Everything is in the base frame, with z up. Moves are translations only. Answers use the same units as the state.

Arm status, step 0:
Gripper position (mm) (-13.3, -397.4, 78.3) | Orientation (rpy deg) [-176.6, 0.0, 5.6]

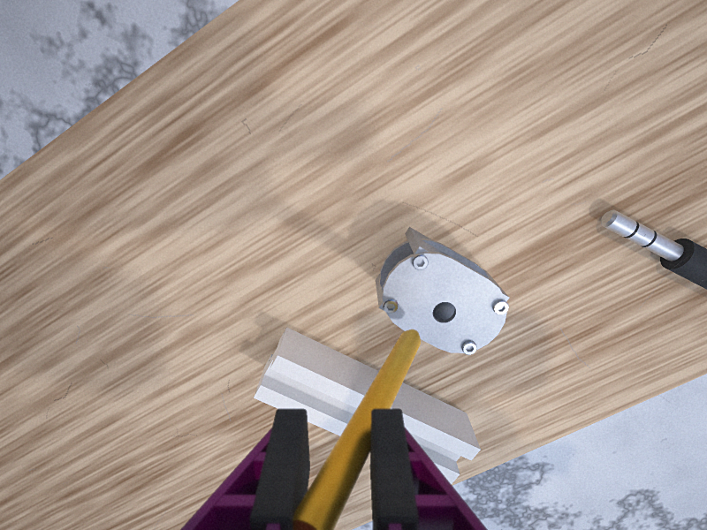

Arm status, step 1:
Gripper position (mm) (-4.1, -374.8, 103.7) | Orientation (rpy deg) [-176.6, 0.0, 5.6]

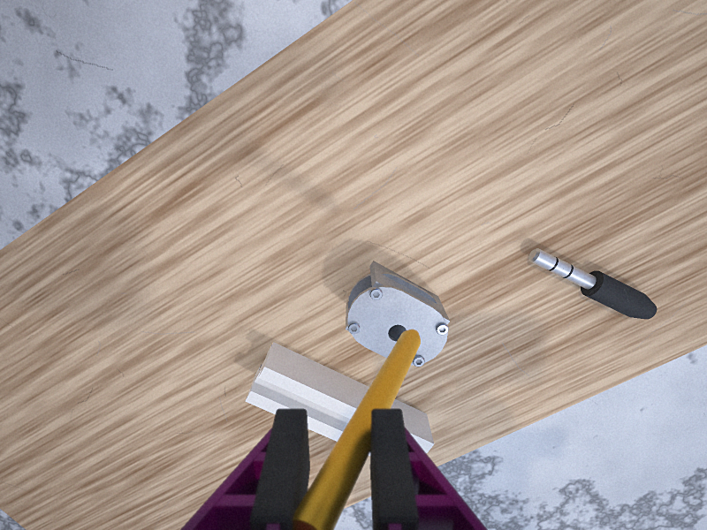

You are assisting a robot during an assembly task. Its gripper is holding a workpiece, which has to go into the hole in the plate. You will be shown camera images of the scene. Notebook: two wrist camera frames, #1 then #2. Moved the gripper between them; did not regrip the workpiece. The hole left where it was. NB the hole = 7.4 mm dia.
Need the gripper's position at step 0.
(-13.3, -397.4, 78.3)

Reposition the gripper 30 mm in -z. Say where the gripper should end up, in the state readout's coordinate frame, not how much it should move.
(-4.1, -374.8, 73.7)

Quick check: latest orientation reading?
[-176.6, 0.0, 5.6]
